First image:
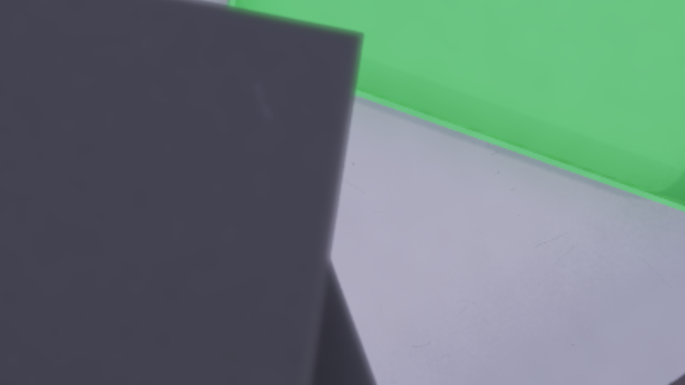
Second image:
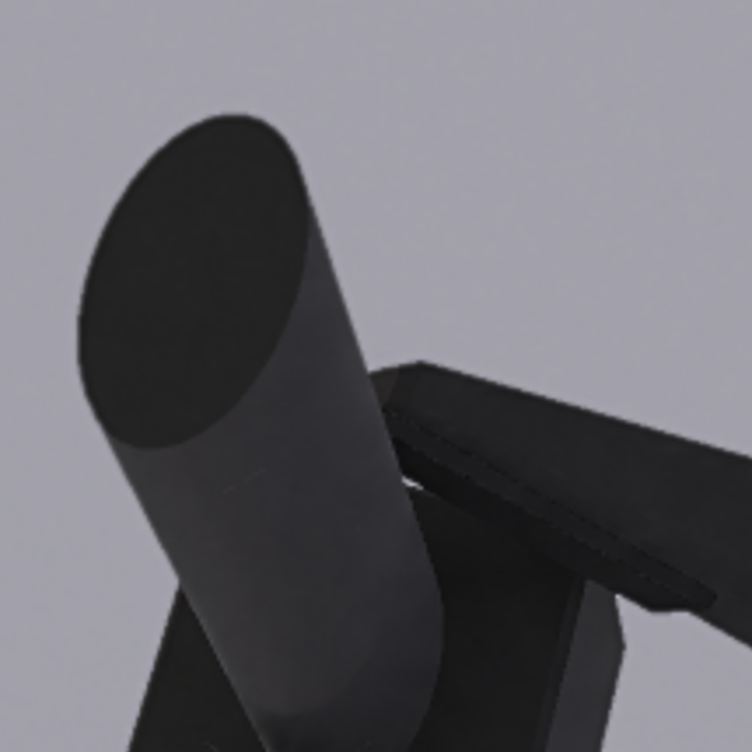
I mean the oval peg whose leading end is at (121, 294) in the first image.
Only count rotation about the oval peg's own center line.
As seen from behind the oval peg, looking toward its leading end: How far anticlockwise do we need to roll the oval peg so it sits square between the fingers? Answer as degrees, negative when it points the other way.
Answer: +9
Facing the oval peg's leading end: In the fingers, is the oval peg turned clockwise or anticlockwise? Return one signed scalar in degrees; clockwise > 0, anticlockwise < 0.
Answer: -9
